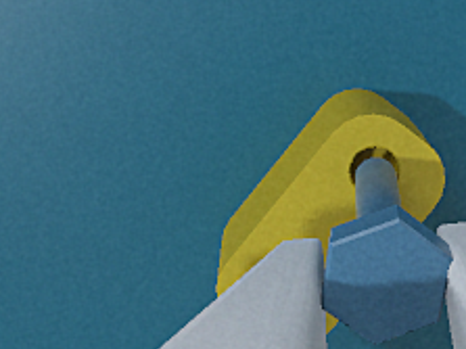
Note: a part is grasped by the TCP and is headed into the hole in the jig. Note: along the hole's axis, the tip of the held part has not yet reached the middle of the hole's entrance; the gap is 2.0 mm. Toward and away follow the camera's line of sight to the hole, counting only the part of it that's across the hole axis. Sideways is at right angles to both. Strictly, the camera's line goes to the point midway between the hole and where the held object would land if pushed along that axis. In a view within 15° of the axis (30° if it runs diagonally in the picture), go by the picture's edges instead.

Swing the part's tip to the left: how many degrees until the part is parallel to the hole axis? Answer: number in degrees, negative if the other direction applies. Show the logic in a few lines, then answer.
Tip at [375, 176]
30 mm back along its center line: [381, 236]
If it were straight, that would be at [401, 234]
The difference has a component of 19.2 px to the left
At about 5.81 px/mm, that's 19.2 / 5.81 = 3.3 mm
Its back end leans asin(3.3 / 30) = 6° that way, so its tip points to the right
Final answer: +6
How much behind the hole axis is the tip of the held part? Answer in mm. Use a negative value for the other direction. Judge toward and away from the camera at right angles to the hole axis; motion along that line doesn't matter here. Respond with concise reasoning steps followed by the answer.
Tip at [375, 176], hole at [374, 170]
Gap along the axis ≈ 2.0 mm
Pushed straight in, it lands at [374, 173]
Its miss has a component of 2.8 px away from the viewer
Scale that way ≈ 4.36 px/mm
Offset = 2.8 / 4.36 = 0.6 mm
Final answer: +0.6
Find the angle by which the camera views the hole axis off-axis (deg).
21
